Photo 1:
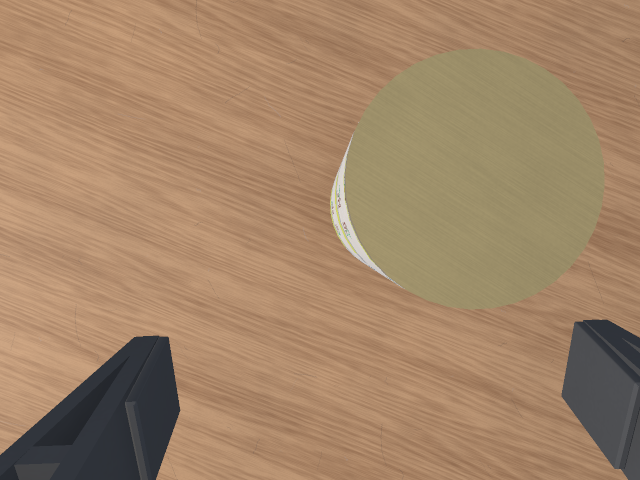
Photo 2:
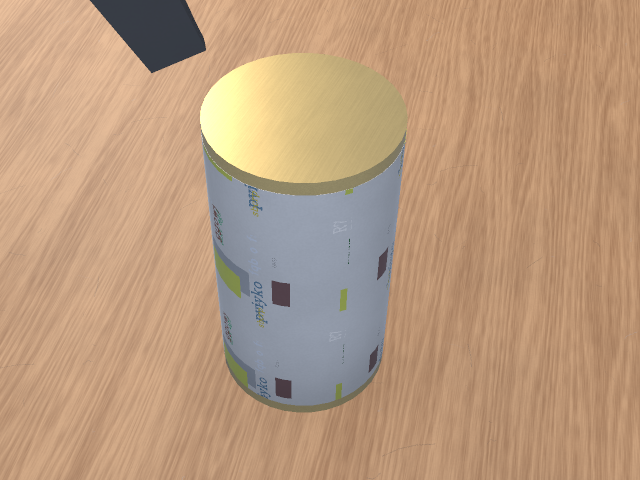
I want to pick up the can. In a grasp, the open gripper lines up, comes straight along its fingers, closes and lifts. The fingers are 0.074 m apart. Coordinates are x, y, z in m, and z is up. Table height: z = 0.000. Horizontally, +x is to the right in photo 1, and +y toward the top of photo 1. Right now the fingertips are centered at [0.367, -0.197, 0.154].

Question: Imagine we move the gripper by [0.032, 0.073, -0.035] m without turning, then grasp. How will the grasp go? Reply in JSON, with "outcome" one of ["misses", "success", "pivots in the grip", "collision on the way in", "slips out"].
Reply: {"outcome": "slips out"}
